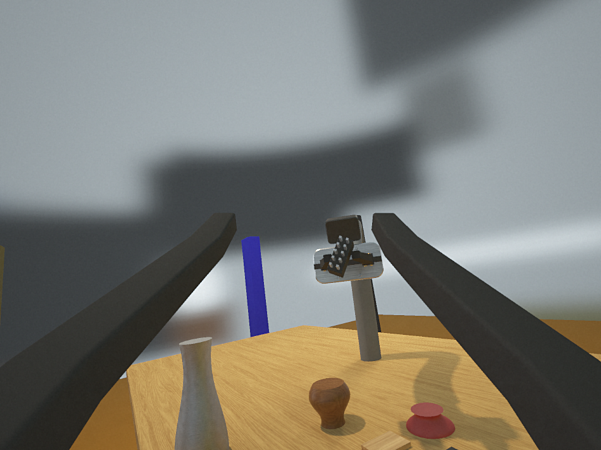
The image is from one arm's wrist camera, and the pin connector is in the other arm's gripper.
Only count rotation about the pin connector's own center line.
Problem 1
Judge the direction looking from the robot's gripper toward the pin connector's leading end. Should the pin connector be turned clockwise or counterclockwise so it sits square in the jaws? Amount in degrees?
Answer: 26 deg clockwise
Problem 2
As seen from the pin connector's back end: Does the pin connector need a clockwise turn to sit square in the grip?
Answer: Yes
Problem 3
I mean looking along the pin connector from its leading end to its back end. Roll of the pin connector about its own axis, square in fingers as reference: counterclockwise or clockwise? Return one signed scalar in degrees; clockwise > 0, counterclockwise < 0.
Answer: 26
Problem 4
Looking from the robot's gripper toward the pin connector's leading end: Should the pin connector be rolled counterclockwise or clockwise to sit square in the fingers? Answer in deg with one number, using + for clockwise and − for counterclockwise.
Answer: 26
